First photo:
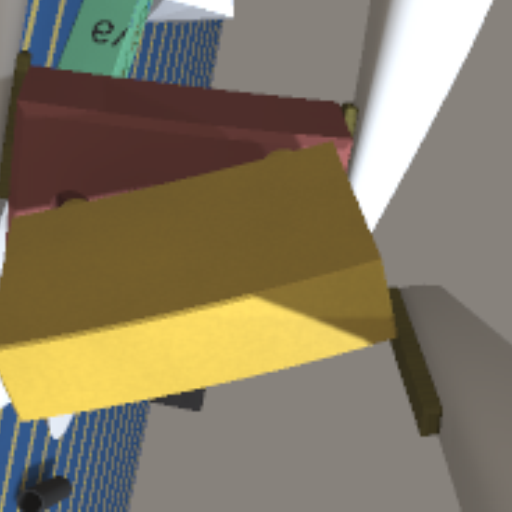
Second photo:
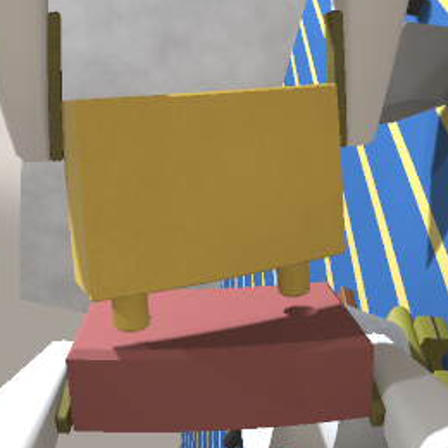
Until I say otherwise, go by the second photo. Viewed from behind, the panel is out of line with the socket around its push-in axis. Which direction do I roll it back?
Clockwise
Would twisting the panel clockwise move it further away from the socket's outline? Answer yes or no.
No
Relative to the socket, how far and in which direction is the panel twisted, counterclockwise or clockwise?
It's twisted 22.0° counterclockwise.
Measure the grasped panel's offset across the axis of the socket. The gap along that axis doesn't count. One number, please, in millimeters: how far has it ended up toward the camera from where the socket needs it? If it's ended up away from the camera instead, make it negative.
+7.7 mm
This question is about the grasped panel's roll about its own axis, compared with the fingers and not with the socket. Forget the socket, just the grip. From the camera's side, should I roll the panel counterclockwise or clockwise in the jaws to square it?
clockwise
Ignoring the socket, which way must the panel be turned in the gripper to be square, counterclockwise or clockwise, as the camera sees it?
It must be turned clockwise in the gripper.
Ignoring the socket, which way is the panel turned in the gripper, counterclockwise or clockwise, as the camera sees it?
It's turned counterclockwise in the gripper.
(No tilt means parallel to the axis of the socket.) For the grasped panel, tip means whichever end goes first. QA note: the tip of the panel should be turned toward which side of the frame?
Left
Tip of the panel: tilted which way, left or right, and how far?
2.1° to the right
